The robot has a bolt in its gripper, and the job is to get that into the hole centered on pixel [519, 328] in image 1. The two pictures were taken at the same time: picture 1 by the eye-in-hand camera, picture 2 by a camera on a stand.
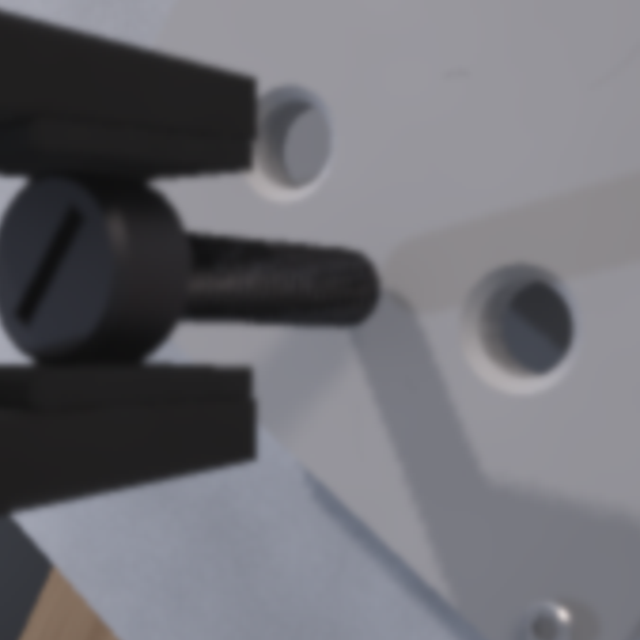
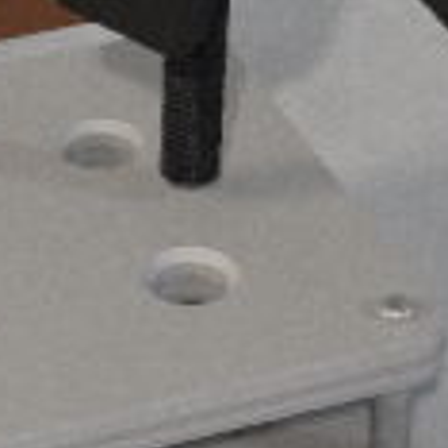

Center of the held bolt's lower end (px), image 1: (349, 288)
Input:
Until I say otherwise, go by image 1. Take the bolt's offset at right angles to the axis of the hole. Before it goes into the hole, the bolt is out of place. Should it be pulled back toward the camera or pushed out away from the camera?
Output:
Pulled back
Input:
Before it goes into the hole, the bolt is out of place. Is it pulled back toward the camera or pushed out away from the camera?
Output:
Pushed out
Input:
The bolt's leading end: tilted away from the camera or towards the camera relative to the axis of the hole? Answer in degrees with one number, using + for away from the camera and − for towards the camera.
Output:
-4
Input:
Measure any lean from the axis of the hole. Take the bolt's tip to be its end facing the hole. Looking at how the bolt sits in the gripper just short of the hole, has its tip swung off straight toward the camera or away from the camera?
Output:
Its tip has swung 4° toward the camera.
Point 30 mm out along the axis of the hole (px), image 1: (358, 334)
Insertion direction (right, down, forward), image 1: [0.60, 0.00, 0.80]
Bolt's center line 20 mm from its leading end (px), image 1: (220, 279)
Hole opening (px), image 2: (100, 143)
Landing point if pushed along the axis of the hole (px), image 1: (366, 288)
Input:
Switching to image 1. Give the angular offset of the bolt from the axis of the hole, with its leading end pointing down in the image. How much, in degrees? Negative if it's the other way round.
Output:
2
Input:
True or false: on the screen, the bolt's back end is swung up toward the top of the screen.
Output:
True
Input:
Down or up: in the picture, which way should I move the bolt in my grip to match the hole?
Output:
down
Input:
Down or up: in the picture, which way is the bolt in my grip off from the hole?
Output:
up
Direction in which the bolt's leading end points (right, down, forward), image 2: [0.00, 0.82, 0.57]
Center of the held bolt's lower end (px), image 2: (189, 171)
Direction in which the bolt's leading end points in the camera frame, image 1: [0.65, 0.03, 0.76]
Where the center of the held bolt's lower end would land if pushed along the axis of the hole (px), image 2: (189, 193)
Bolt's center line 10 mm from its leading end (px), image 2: (192, 107)
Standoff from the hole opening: 3.4 mm
